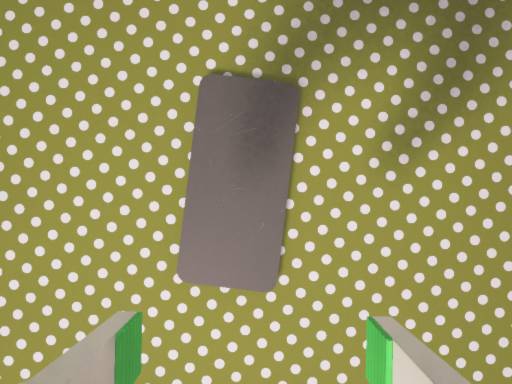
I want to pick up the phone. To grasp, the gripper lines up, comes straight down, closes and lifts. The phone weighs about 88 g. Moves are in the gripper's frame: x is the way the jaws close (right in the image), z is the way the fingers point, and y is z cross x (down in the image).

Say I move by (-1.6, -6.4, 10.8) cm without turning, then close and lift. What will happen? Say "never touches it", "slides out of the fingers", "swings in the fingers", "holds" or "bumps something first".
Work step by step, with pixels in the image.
Open fingertips: (177, 180) and (292, 182)
Their height above the table: 1.5 cm
Way in: clear.
Between the pads: nothing. They close 0.6 cm short of it.
Answer: never touches it

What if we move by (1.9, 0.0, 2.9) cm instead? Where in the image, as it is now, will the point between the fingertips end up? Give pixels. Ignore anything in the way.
(294, 314)

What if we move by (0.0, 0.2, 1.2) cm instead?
(254, 334)

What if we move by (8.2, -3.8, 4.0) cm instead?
(420, 231)

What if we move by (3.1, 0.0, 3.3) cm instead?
(318, 311)

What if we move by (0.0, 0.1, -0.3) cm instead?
(253, 350)

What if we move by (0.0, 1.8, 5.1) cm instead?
(254, 331)

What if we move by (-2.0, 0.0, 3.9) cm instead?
(215, 304)
